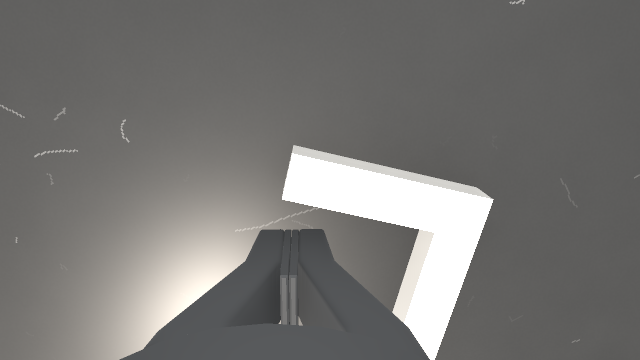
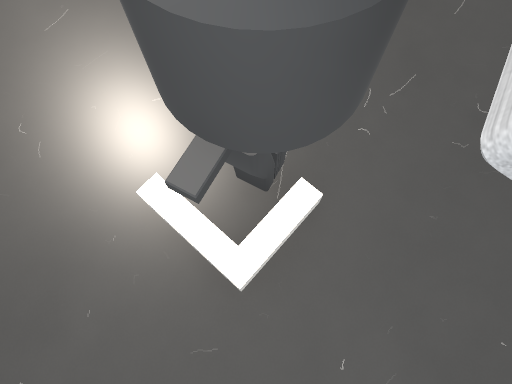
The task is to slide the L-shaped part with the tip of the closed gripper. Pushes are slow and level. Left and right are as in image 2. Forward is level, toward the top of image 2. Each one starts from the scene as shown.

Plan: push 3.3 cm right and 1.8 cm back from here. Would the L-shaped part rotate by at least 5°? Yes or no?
Yes

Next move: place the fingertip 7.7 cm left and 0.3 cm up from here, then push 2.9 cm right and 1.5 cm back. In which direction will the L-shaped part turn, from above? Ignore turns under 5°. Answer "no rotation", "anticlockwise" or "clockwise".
no rotation

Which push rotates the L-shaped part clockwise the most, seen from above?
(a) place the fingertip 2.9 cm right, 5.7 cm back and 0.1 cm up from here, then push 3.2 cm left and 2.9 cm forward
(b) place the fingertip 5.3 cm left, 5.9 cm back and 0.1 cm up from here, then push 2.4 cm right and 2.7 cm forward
(b)

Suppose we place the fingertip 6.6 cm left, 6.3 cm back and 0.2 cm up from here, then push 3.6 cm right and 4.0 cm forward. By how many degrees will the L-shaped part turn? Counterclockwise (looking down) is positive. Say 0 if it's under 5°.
-27

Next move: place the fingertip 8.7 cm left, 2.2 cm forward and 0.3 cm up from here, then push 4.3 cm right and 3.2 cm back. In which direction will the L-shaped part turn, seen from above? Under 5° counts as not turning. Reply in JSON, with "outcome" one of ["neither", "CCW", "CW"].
{"outcome": "neither"}

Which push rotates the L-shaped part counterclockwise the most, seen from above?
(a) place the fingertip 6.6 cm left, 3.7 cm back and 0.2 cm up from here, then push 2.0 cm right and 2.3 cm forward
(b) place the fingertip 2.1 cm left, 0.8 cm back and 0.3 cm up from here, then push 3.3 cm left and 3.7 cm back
(b)
